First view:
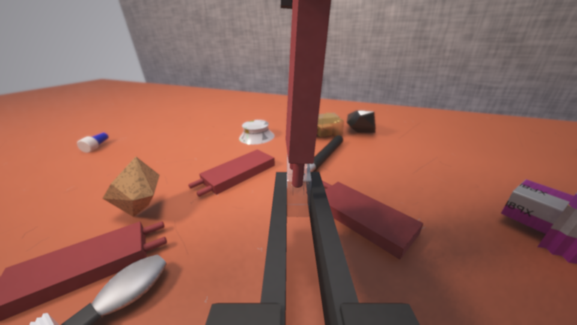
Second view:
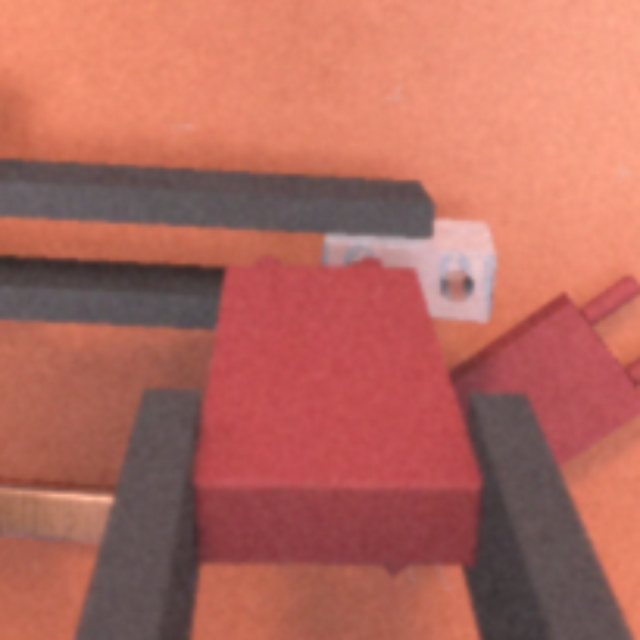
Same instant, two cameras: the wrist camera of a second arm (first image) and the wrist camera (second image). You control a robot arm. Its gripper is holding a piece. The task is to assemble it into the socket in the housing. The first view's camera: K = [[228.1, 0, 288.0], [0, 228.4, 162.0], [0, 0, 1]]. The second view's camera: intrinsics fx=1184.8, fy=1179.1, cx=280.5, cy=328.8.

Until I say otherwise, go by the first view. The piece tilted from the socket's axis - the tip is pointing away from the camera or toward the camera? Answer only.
Toward
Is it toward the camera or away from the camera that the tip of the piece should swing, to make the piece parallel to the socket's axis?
Away
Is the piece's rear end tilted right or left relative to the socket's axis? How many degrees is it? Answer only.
Right, 3°
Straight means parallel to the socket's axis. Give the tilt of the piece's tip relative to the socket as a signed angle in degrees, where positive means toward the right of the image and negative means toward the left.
-3°
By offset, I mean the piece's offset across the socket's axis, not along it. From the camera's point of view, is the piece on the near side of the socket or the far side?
The near side.
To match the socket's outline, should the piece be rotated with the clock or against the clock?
with
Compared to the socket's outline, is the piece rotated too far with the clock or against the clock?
against
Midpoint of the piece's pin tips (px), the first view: (295, 176)
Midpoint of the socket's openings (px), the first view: (298, 165)
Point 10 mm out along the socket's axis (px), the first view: (298, 148)
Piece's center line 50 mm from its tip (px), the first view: (304, 58)
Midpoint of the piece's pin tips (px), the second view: (318, 267)
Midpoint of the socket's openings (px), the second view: (406, 282)
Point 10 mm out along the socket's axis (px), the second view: (406, 299)
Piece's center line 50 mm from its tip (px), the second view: (327, 396)
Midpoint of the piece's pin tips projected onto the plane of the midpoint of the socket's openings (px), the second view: (319, 264)
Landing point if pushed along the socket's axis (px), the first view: (295, 180)
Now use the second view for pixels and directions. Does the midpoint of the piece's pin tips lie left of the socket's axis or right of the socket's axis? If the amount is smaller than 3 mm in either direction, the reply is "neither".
Left
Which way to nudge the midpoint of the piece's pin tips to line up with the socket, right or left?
Right
